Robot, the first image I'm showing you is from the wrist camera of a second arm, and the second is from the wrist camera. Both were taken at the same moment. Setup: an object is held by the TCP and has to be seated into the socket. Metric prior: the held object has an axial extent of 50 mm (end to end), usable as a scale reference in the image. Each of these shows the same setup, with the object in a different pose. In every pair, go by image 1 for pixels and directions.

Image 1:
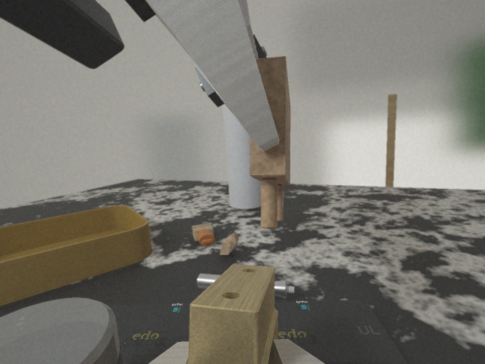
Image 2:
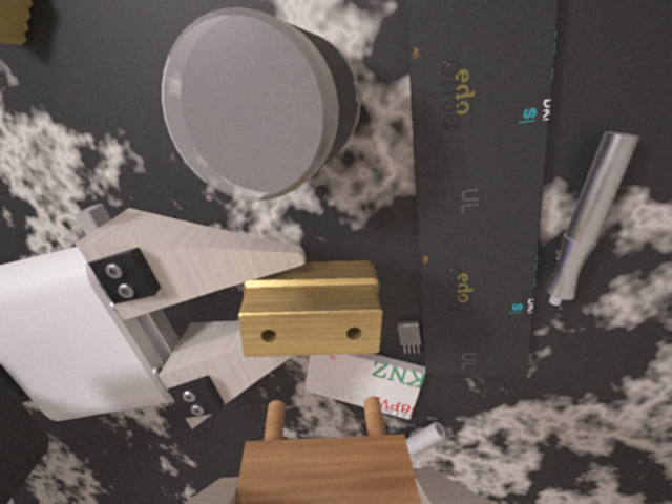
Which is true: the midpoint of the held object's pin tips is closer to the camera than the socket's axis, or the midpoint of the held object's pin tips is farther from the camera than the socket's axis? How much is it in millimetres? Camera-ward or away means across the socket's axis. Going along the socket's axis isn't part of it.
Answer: 2.2 mm farther

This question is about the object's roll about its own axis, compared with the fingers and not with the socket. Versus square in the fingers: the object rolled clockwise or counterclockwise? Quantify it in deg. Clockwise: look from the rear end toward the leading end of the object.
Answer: 0 deg

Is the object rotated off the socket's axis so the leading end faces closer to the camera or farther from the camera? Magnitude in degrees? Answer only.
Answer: 0 deg
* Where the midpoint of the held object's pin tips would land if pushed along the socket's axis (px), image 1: [273, 280]

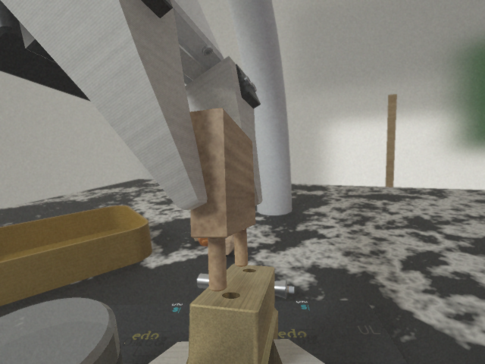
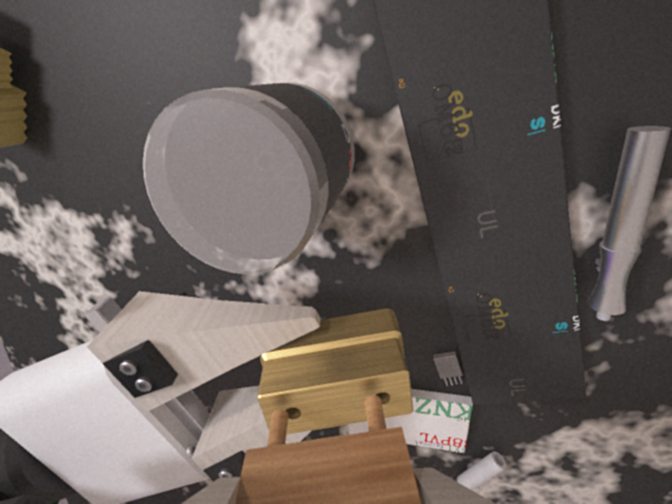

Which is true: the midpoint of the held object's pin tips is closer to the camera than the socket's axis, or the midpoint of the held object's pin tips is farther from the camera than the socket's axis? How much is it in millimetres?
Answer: 2.3 mm closer

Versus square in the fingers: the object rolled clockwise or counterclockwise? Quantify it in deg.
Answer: 9 deg counterclockwise

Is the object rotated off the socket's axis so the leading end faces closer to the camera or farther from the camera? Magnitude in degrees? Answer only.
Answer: 1 deg closer
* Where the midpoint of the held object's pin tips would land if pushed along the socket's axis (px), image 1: [231, 283]

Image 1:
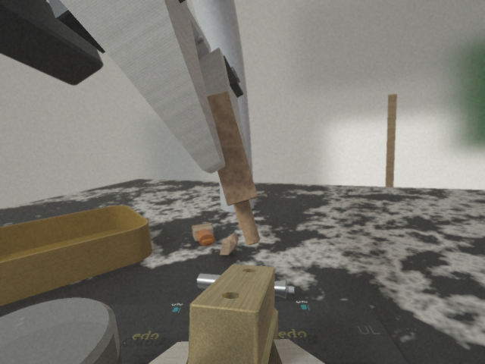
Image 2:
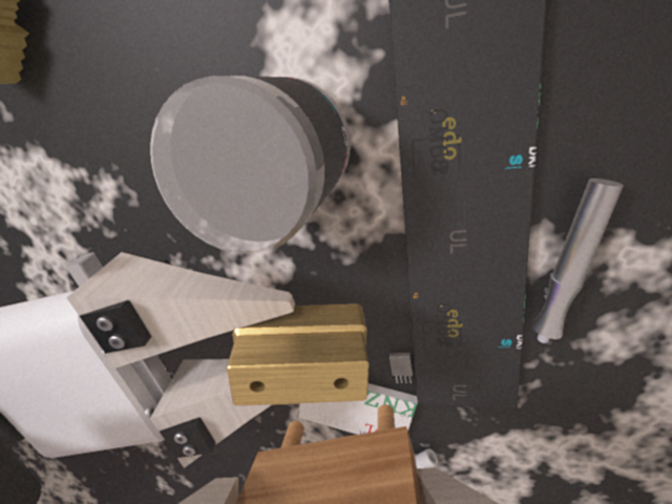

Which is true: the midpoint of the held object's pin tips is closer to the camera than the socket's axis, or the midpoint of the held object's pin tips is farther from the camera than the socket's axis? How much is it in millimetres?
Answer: 13.0 mm farther

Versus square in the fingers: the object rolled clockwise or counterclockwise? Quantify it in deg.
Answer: 15 deg counterclockwise

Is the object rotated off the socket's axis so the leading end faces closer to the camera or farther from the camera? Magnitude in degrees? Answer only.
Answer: 6 deg farther
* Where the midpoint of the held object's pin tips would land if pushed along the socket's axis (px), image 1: [248, 271]

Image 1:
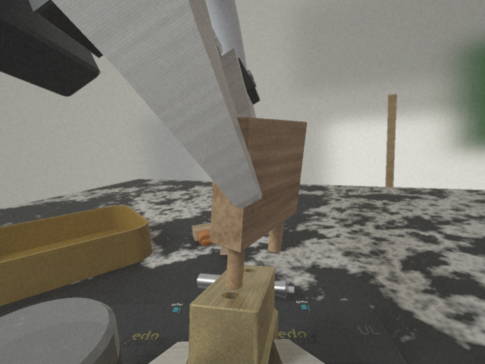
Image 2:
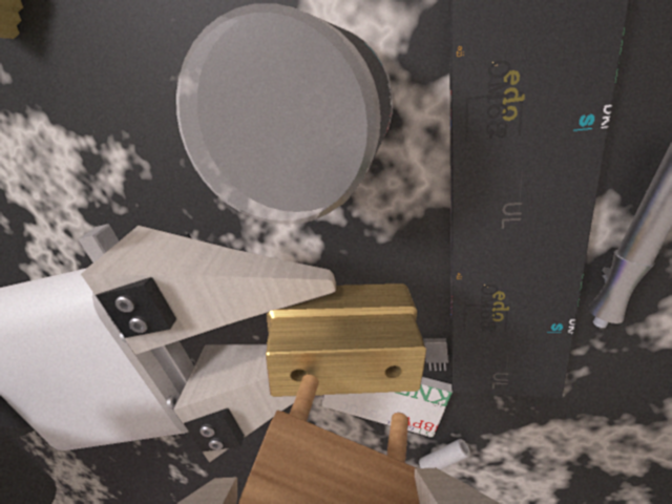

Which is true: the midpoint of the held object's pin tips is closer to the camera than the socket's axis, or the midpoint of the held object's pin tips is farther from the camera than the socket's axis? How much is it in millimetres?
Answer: 1.7 mm farther

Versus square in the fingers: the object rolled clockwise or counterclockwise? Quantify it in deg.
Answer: 18 deg clockwise

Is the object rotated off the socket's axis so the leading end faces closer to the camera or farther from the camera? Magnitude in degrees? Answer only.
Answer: 17 deg farther
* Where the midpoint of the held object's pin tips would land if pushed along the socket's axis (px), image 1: [256, 280]

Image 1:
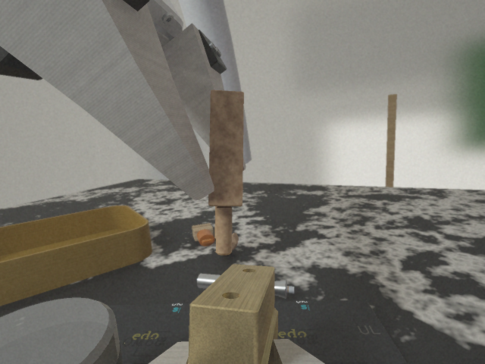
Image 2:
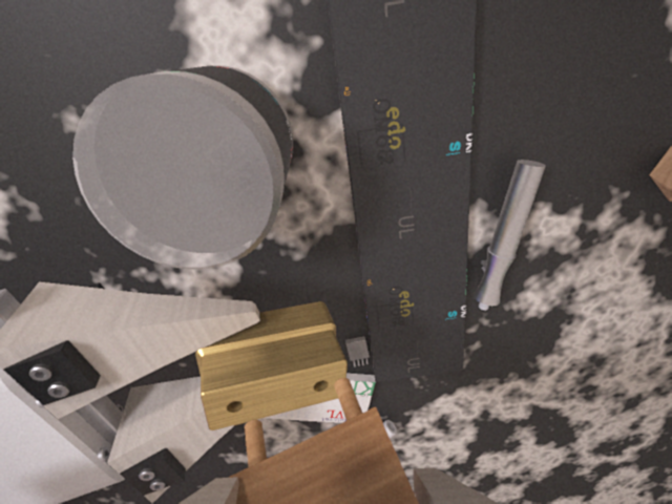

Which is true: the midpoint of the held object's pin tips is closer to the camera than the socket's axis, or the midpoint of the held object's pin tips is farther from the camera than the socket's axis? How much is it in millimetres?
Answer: 6.3 mm farther

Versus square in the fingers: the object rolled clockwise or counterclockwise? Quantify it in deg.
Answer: 18 deg counterclockwise

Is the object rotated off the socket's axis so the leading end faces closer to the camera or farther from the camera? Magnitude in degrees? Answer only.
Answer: 1 deg farther
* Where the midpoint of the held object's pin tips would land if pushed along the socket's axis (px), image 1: [221, 275]
